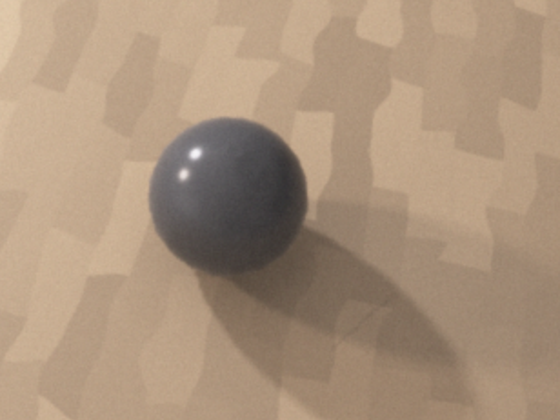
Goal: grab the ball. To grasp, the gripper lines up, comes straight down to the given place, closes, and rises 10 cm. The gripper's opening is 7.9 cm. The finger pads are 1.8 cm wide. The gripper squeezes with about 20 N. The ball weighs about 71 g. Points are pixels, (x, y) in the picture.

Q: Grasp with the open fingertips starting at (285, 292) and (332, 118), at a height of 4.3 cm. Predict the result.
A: It slips out as the fingers close.
